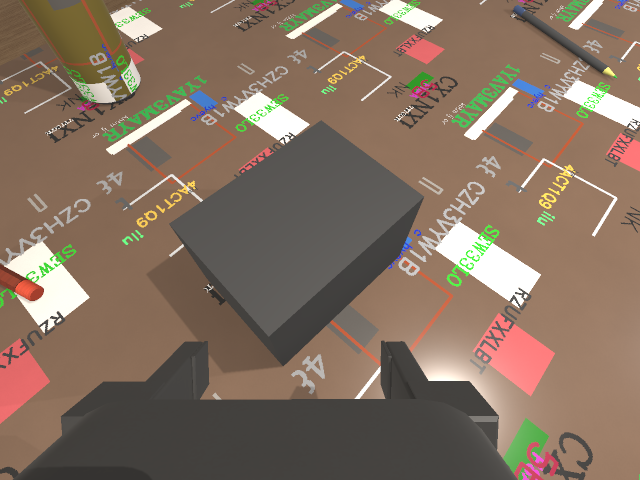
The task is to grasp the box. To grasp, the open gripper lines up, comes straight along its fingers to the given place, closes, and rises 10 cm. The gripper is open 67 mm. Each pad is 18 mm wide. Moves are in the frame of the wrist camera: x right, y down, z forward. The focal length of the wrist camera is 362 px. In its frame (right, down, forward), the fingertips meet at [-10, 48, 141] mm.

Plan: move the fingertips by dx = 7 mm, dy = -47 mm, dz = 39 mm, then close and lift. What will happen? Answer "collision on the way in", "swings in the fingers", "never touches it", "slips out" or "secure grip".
collision on the way in
